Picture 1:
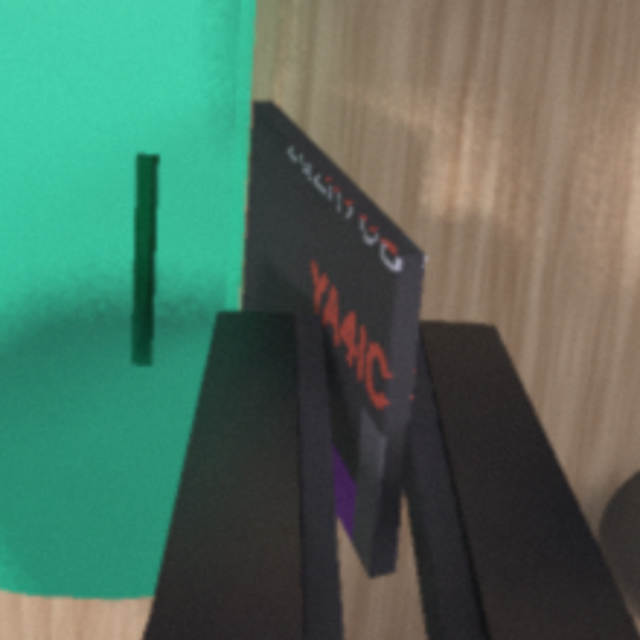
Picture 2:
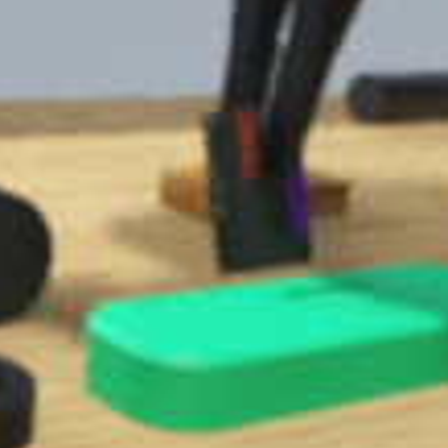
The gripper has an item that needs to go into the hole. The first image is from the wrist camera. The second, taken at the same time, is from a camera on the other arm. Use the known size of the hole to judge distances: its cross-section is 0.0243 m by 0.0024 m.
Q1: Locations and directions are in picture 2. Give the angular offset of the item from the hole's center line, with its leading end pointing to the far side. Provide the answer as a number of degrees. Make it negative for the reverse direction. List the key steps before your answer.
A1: If it were straight, the item would be seen about 74° from end-on
It's seen about 88° from end-on
Its tail end leans 88 - 74 = 14° to the far side, so its leading end points to the near side
Final answer: -14
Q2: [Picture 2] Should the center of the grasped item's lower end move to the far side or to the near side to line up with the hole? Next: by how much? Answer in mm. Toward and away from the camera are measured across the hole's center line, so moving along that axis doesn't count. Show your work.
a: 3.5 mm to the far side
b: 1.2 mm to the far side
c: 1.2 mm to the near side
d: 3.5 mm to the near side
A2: Picture 2: leading end at [266, 269], hole at [327, 289]
Picture 1: leading end at [255, 212], hole at [144, 262]
Let g be the gap along the axis, d the offset away from picture 2's camera, and s the offset to the right in picture 2
s ≈ -12.9 mm
In picture 2 it looks 2.4 mm out along the axis: 0.96 g + 0.28 d + 0.01 s = 2.4
In picture 1 it looks 9.5 mm across the axis (right is positive): 0.87 d - 0.5 s = 9.5
Solving: g = 1.6 mm, d = 3.5 mm
Final answer: d
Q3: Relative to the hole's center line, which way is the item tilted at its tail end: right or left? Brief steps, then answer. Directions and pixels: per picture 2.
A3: Leading end at [266, 269]
30 mm back along its center line: [251, 120]
If it were straight, that would be at [283, 123]
The difference has a component of 32.9 px left
At about 4.98 px/mm, that's 32.9 / 4.98 = 6.6 mm
Its tail end leans asin(6.6 / 30) = 13° that way, so its leading end points right
Final answer: left
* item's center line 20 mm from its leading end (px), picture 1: [329, 322]
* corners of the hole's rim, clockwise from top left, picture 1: [136, 152], [159, 154], [152, 366], [130, 365]
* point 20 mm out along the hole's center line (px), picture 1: [109, 388]
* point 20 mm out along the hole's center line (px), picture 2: [340, 192]
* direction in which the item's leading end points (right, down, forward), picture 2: [0.10, 0.99, 0.14]
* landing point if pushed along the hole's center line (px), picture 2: [266, 277]
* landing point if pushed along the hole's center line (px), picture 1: [255, 205]
